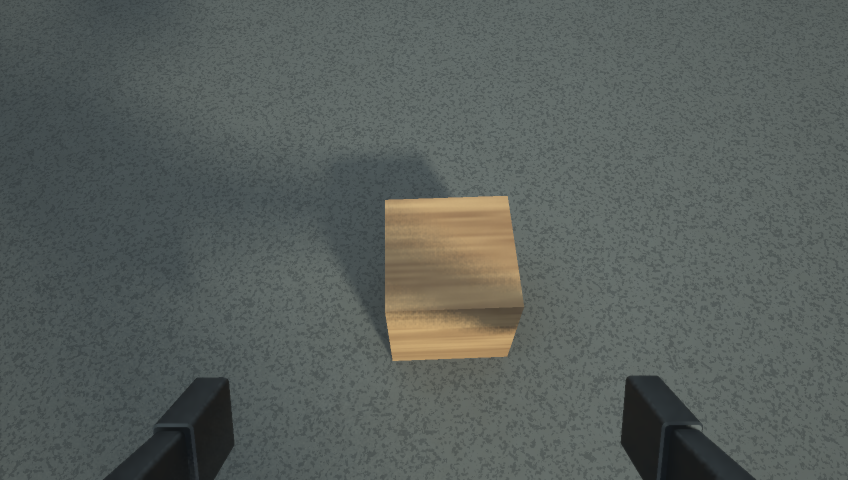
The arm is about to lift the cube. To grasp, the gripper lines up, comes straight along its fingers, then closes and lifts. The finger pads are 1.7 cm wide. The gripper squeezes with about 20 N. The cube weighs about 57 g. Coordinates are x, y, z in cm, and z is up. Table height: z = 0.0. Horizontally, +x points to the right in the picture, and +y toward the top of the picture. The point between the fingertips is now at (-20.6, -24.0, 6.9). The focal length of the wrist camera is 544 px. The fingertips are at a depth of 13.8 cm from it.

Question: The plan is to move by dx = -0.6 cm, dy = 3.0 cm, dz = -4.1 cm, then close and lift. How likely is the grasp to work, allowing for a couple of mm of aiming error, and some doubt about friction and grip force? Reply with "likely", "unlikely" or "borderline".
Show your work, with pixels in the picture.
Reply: Open fingertips: (268, 357) and (553, 356)
Their height above the table: 2.7 cm
Way in: clear.
Between the pads: nothing. They close 0.4 cm short of it.
Answer: unlikely
